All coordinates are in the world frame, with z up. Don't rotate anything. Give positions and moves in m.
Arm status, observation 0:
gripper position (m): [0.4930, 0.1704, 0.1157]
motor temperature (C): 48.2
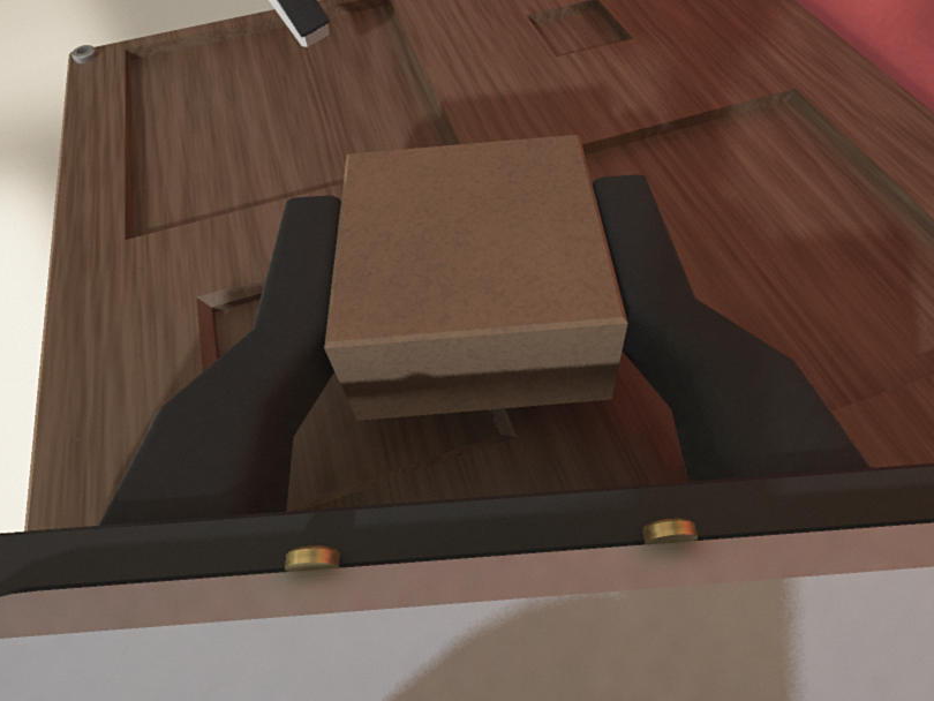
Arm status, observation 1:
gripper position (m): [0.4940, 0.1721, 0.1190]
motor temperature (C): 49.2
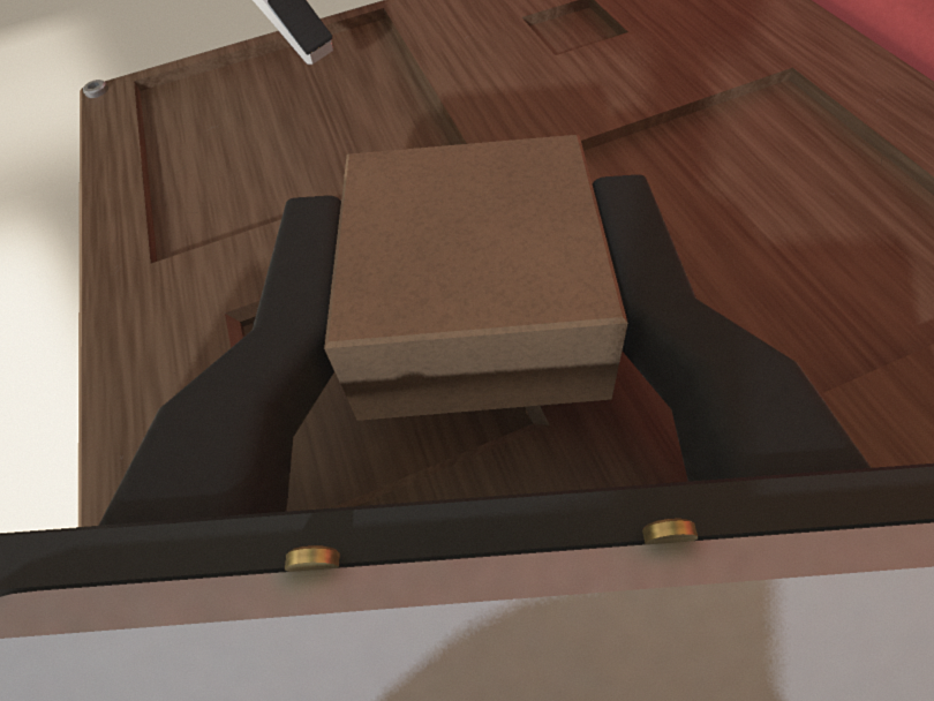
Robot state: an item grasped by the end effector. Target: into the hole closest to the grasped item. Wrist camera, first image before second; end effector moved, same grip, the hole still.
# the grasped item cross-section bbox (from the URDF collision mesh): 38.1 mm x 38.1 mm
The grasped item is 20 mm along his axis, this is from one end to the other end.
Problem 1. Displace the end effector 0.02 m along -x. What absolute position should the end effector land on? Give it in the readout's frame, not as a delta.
[0.4740, 0.1721, 0.1190]

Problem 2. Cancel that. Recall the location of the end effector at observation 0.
[0.4930, 0.1704, 0.1157]

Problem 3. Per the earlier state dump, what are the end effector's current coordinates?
[0.4940, 0.1721, 0.1190]
